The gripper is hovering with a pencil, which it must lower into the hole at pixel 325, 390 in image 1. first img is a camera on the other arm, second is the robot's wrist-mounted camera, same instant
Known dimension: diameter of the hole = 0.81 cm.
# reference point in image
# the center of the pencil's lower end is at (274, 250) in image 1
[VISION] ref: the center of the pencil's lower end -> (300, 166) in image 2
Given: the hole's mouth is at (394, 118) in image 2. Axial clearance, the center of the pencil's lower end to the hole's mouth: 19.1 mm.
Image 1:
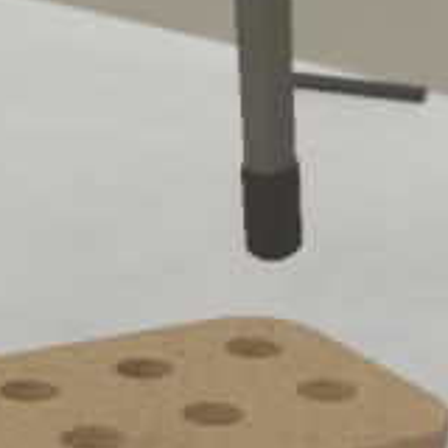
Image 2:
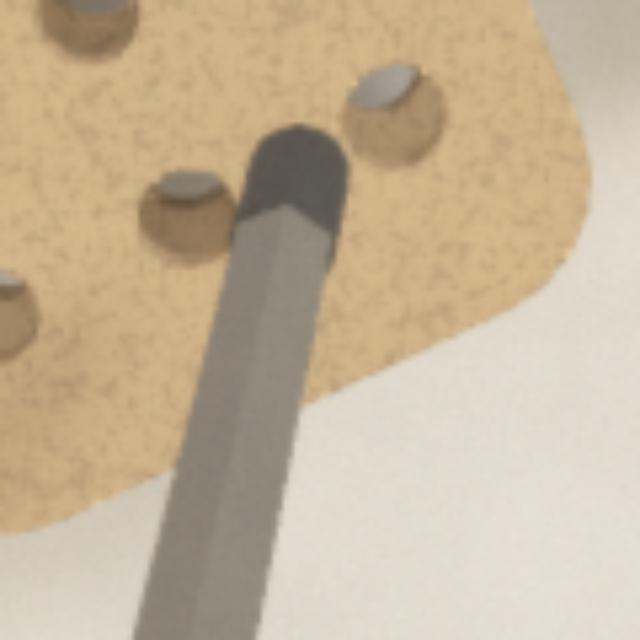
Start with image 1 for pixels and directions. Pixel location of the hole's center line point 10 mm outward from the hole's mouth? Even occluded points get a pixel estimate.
(331, 319)
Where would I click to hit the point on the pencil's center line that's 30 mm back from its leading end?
(263, 26)
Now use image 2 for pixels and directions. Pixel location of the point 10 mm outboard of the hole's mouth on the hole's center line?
(405, 144)
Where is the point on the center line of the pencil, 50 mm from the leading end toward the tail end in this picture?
(211, 569)
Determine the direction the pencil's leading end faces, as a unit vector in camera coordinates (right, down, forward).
[0.18, -0.62, 0.76]
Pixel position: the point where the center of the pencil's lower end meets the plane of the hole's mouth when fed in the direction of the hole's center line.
(289, 113)
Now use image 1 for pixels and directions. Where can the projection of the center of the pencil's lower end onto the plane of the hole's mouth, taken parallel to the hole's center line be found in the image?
(264, 388)
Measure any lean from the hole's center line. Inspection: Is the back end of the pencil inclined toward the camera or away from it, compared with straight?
The back end is inclined 15° toward the camera.
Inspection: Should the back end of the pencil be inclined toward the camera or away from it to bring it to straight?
The back end should be inclined 15° away from the camera.
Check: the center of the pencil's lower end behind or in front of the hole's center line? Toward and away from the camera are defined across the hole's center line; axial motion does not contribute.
in front
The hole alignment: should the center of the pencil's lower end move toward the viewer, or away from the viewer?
away
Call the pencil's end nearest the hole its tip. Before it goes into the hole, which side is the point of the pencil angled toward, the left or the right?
It's angled toward the right.
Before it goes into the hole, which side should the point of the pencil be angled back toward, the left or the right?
It should be angled back toward the left.
